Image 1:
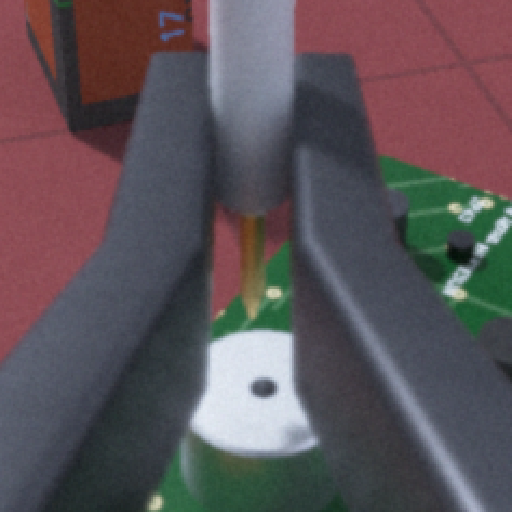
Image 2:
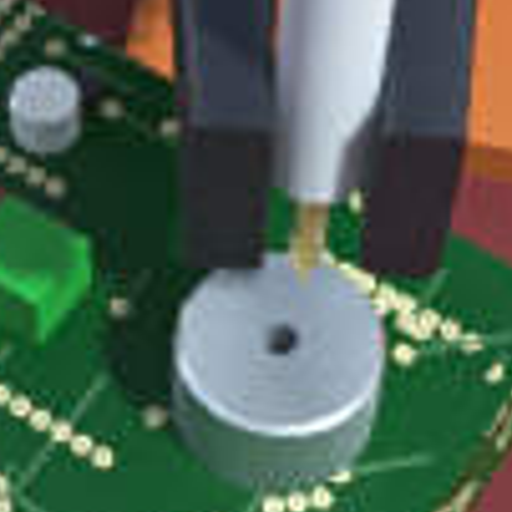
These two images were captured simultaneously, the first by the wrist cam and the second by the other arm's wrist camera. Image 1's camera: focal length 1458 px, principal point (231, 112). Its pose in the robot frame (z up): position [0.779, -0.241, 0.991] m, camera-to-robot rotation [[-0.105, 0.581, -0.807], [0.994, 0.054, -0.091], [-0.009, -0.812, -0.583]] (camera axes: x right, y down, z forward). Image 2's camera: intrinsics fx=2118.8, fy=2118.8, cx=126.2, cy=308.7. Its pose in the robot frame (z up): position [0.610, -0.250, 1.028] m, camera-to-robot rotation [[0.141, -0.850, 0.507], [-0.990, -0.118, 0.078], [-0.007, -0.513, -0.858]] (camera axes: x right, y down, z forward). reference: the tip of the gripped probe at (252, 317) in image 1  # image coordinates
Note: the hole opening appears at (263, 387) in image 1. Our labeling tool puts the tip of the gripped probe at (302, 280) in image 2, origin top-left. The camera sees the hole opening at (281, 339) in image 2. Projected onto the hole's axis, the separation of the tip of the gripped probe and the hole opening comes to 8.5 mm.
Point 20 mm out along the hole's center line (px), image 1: (264, 215)
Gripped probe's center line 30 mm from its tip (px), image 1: (251, 22)
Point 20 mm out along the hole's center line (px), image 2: (298, 184)
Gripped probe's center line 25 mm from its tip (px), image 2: (329, 58)
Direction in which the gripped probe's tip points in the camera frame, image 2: [0.01, 0.51, 0.86]
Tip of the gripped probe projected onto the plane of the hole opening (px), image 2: (295, 341)
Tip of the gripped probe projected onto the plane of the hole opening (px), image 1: (252, 386)
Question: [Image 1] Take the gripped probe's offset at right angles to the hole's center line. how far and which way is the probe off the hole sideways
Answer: 1.0 mm left
